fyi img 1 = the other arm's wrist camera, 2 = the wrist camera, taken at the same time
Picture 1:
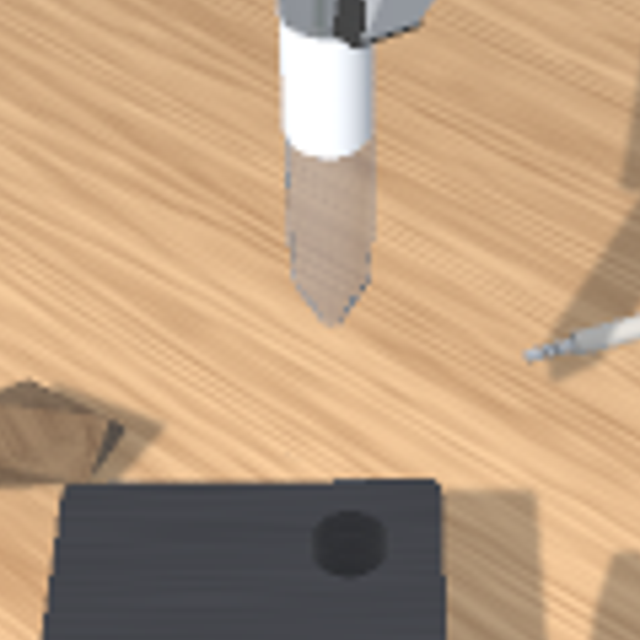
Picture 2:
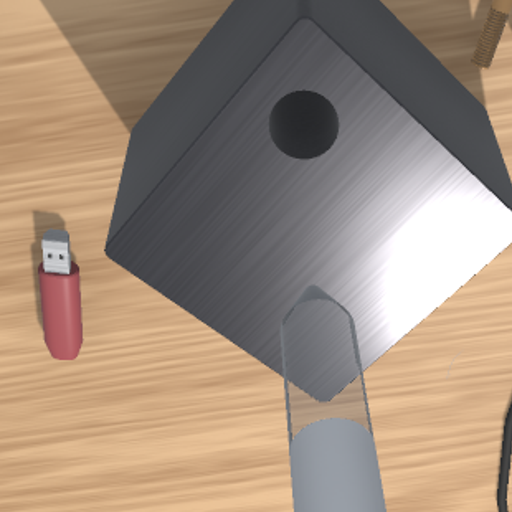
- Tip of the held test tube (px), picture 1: [332, 320]
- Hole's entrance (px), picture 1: [349, 543]
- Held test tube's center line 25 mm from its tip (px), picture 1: [330, 216]
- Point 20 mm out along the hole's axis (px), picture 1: [346, 483]
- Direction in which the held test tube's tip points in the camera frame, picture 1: [0.00, 0.59, 0.81]
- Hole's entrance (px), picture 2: [303, 125]
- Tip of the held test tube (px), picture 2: [312, 292]
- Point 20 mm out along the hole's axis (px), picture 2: [305, 165]
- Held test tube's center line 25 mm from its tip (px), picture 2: [323, 375]
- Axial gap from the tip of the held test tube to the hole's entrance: 67.2 mm
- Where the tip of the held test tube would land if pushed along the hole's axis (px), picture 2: [305, 132]
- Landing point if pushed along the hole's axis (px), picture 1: [344, 549]
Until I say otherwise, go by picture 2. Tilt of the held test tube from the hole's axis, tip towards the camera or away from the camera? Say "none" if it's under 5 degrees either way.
none
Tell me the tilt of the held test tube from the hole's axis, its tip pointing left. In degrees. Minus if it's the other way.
2
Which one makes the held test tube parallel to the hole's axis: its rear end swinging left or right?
Left
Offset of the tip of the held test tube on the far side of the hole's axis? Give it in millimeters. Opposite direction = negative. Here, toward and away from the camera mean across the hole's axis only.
1.7
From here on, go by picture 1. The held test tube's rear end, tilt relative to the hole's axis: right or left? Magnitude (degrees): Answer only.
Right, 1 degree
